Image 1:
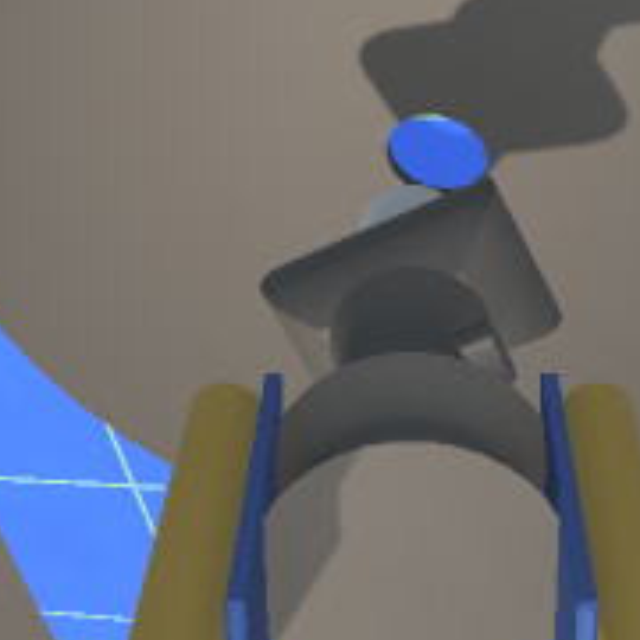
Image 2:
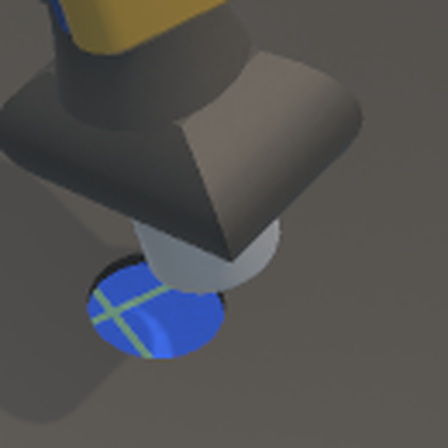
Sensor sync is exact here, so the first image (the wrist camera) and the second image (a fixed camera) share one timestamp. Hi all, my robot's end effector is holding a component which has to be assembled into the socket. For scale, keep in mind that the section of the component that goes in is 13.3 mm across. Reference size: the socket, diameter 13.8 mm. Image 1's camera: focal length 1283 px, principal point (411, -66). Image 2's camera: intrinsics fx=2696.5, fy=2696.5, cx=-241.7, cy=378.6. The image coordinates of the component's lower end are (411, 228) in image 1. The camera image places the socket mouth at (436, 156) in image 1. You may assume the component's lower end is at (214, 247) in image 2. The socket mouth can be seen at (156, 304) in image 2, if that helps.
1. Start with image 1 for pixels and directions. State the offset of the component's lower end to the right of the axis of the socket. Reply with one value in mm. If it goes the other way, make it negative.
0
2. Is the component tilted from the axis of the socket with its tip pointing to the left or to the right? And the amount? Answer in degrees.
Left, 9°
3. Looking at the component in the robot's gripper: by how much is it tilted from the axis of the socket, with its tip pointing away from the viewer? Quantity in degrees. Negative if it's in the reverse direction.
16
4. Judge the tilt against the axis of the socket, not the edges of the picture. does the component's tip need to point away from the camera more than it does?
no
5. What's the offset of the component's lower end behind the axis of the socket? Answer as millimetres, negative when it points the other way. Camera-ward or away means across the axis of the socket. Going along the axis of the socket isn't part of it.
5
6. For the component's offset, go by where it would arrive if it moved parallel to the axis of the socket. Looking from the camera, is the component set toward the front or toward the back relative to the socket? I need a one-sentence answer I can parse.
It is set toward the back.
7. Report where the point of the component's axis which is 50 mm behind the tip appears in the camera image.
(411, 502)
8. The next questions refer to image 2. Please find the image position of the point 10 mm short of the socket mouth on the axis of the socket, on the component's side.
(160, 240)
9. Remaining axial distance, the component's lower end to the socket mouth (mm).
9 mm
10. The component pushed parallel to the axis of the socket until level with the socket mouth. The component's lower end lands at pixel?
(208, 302)
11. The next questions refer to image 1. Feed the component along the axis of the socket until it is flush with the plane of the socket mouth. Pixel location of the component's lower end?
(425, 184)
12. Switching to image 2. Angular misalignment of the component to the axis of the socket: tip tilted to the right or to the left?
Right
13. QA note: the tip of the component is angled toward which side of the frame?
Right
